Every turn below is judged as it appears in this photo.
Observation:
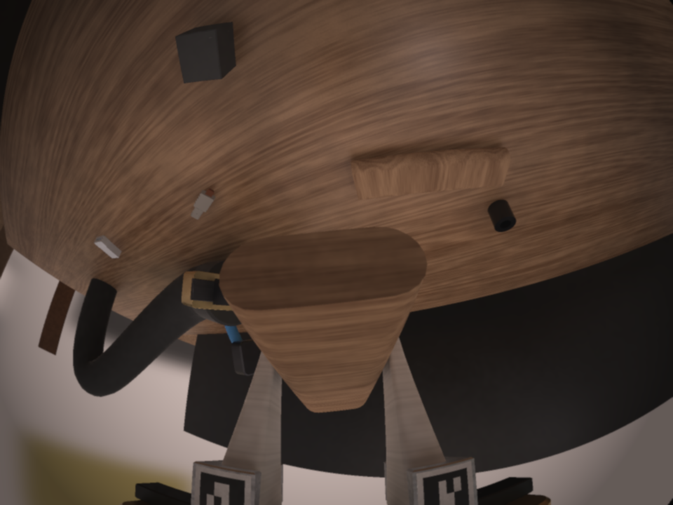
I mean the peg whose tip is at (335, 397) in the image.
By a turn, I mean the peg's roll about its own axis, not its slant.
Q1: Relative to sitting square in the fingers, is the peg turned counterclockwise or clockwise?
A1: counterclockwise
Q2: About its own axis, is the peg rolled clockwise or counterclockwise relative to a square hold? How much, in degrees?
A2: counterclockwise, 5°
